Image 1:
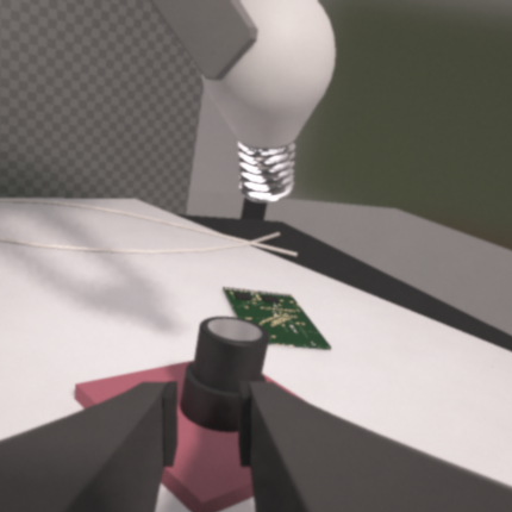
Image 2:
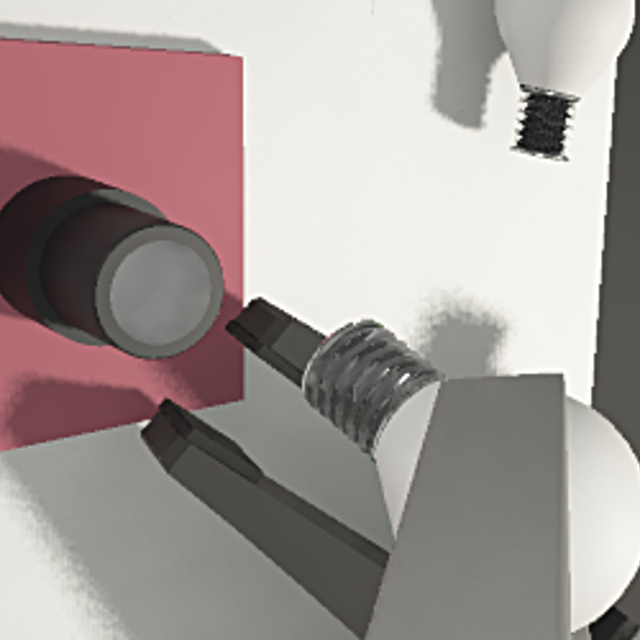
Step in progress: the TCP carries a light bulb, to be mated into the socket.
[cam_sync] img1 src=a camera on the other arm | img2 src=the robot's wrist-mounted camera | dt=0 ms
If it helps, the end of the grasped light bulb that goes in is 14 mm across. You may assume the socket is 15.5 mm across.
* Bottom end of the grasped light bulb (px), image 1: (266, 190)
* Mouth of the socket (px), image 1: (234, 329)
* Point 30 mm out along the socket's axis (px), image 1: (254, 225)
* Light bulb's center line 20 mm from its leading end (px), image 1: (266, 111)
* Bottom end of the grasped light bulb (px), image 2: (343, 361)
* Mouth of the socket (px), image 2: (162, 293)
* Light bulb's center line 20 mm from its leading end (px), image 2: (453, 455)
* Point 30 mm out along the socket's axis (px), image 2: (288, 348)
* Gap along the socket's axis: 39 mm
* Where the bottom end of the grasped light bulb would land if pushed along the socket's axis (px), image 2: (171, 287)
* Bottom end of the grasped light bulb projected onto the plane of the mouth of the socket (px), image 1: (240, 330)

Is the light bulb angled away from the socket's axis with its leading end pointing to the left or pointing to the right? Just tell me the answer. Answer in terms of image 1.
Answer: Right

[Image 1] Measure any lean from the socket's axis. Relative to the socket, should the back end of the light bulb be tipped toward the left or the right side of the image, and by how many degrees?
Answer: Toward the right side, 10.1 degrees

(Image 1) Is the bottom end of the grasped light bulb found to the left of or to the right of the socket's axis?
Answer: Right

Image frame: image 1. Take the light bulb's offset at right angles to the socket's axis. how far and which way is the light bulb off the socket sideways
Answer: 1 mm right

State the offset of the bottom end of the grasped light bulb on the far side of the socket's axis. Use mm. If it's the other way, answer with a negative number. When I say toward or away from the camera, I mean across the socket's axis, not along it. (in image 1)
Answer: 0

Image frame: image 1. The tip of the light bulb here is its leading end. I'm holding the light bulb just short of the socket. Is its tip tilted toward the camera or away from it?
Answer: Away from the camera.

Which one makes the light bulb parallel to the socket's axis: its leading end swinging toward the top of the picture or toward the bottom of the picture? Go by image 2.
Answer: Down

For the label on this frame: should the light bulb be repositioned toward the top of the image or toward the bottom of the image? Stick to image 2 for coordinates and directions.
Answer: Bottom

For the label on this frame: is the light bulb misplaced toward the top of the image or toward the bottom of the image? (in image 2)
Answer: Top
